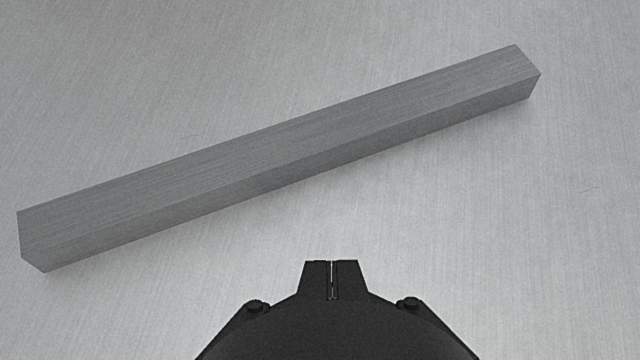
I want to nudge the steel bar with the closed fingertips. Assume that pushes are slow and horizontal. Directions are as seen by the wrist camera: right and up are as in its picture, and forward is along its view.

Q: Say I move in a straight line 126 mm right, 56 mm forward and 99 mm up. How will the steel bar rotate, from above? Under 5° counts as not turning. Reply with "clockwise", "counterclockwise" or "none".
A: none
